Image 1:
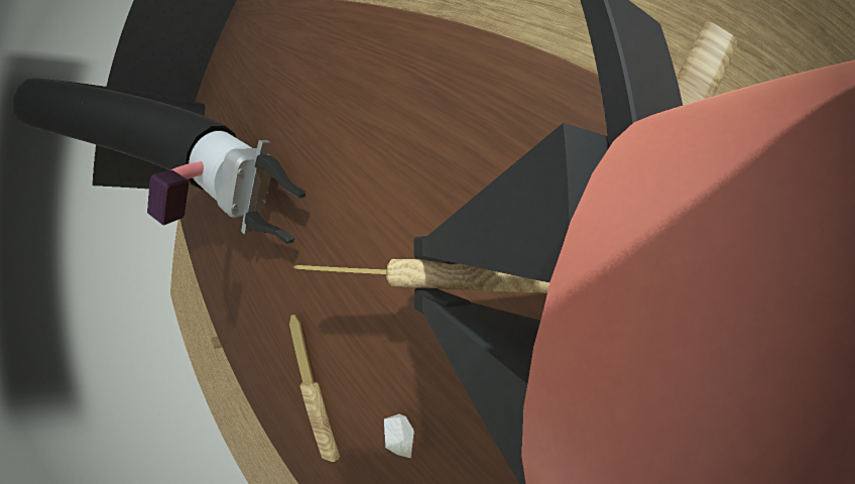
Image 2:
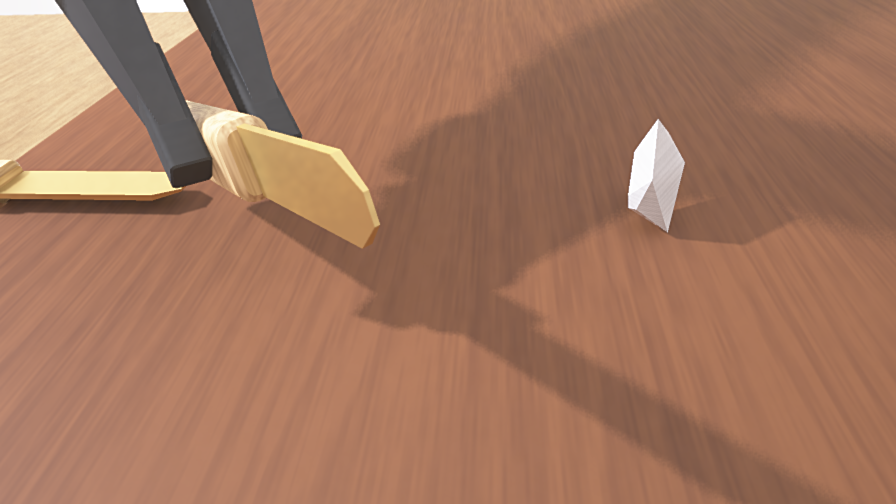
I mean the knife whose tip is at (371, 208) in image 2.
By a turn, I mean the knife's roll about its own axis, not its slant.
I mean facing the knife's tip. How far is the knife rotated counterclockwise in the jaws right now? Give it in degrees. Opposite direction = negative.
+7

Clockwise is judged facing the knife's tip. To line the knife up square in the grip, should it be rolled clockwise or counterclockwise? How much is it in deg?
clockwise, 7°

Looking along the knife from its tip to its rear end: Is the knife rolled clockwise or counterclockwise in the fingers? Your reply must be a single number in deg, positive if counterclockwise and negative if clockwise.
+7

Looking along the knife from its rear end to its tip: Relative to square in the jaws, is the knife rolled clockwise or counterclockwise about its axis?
clockwise
